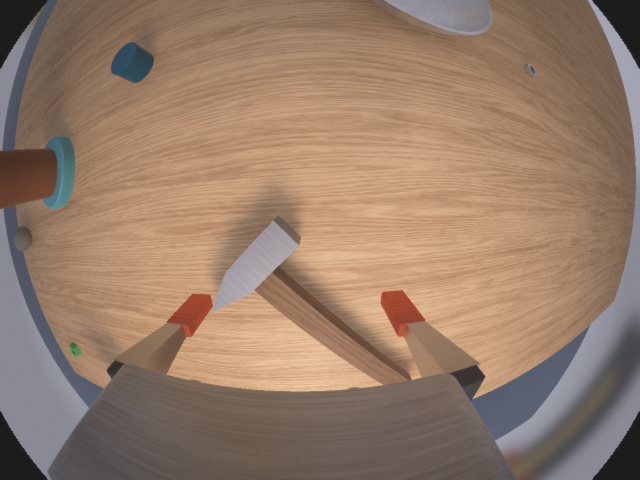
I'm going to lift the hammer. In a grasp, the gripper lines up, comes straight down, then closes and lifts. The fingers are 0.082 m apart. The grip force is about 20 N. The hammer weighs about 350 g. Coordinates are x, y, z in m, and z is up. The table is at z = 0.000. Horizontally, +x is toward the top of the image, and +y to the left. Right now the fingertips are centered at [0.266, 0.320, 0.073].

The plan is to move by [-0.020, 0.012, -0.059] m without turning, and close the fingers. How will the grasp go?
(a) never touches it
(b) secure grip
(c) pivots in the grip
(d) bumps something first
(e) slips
d

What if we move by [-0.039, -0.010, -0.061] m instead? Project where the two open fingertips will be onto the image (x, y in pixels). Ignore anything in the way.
[262, 305] and [365, 302]

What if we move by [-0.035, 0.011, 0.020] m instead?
[196, 374] and [359, 381]
